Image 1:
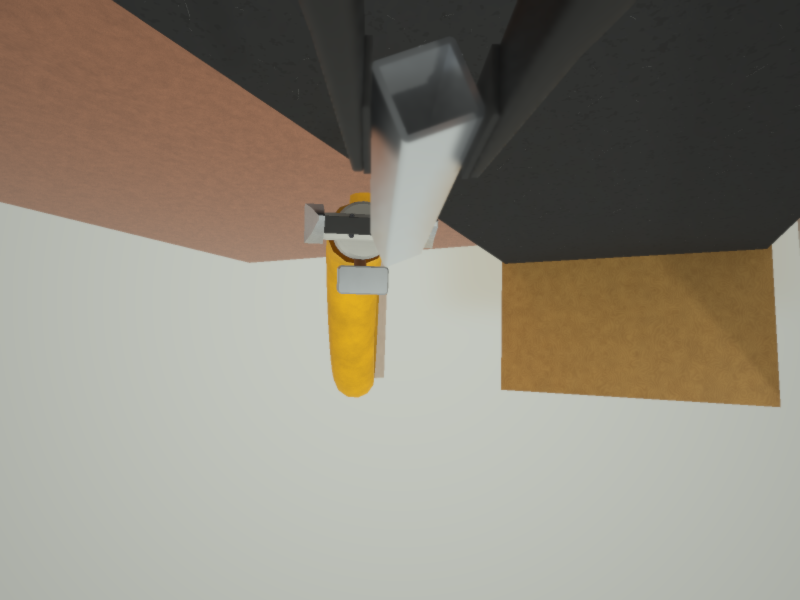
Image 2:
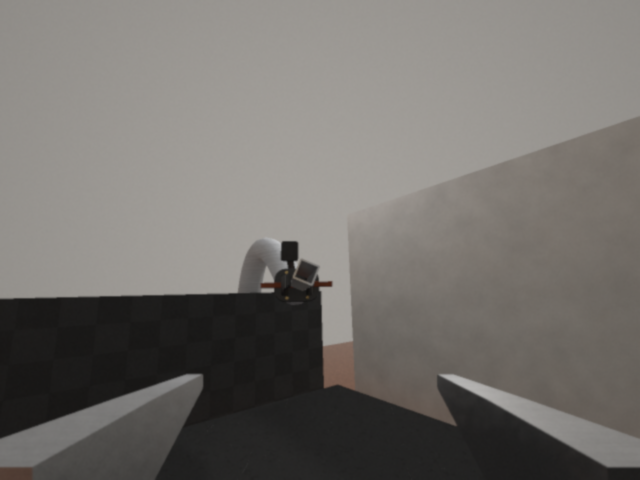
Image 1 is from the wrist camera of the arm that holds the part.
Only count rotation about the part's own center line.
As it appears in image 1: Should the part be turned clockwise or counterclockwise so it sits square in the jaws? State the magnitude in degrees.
clockwise, 23°
